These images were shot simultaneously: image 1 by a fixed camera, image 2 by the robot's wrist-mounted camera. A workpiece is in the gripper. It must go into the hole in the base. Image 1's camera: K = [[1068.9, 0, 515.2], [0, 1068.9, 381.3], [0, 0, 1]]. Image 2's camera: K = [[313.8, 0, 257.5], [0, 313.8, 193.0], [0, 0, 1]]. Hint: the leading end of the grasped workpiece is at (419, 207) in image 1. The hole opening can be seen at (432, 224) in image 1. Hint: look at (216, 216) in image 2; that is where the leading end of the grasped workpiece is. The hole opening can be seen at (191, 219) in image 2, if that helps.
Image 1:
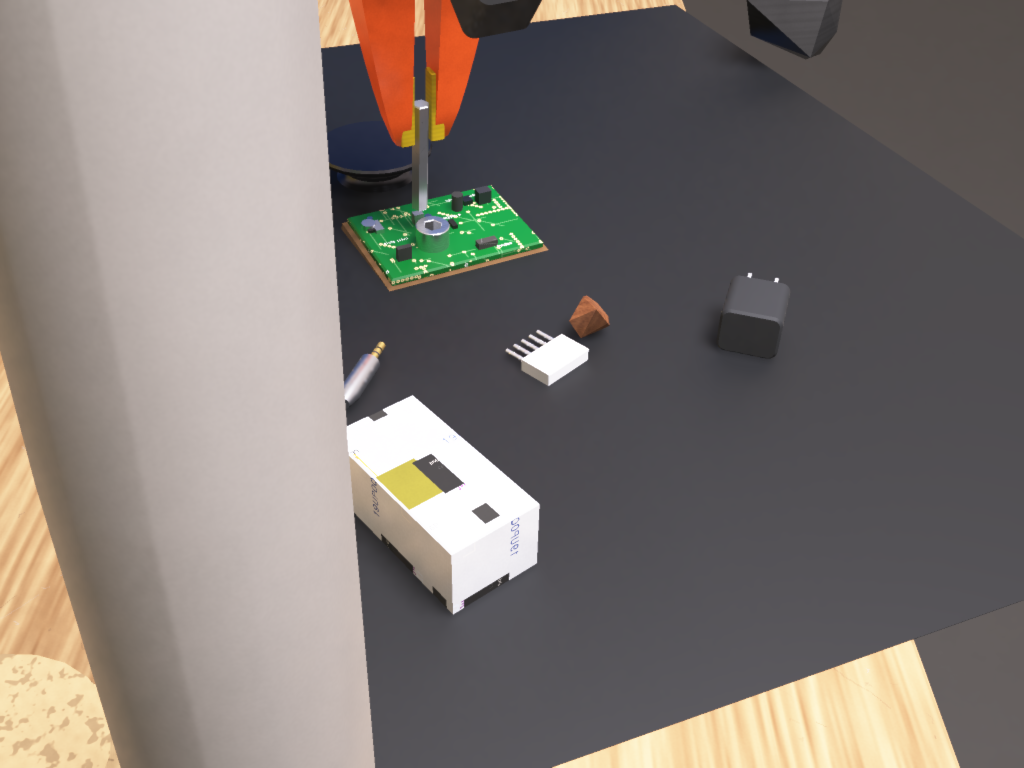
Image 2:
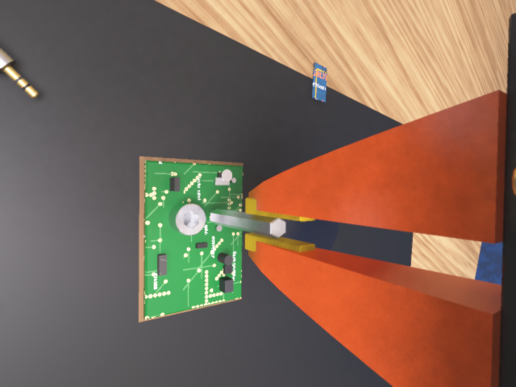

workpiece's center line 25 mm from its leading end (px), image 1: (420, 165)
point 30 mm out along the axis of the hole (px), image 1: (432, 172)
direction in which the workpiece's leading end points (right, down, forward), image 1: [-0.07, 0.70, 0.71]
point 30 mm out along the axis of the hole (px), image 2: (218, 225)
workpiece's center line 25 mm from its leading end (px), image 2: (237, 220)
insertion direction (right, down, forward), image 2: [-0.57, -0.02, 0.82]
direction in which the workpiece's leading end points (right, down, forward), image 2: [-0.52, -0.01, 0.85]
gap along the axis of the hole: 3 mm
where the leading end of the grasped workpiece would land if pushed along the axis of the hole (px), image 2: (213, 216)
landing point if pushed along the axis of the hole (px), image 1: (419, 212)

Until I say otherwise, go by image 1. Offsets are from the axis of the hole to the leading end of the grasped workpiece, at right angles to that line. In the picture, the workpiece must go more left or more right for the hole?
More right

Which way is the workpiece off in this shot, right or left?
It's off to the left.

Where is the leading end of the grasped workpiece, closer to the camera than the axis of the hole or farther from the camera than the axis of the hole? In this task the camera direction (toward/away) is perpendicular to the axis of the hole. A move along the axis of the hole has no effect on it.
farther

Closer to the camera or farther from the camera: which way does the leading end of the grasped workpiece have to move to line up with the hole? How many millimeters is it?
11 mm closer

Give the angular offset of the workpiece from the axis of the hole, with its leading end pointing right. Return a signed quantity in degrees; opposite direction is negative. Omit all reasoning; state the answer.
-1

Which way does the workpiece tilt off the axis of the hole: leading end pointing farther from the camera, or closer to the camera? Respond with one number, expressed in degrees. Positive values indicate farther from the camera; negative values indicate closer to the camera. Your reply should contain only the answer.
4

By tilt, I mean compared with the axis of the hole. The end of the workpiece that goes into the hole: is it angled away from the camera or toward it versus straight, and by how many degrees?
Away from the camera, 4°

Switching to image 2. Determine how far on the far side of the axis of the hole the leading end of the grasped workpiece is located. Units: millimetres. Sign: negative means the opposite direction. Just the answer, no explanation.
12
